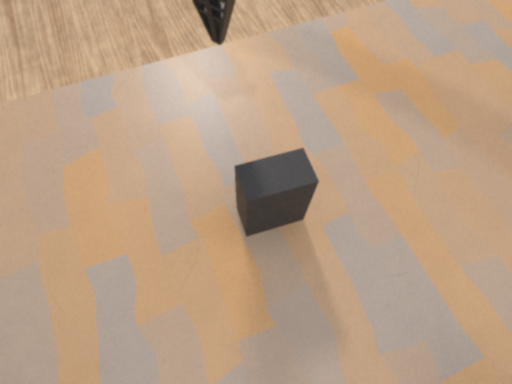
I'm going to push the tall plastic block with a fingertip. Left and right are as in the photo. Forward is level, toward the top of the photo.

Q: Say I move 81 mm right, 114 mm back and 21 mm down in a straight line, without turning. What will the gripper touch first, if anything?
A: Nothing
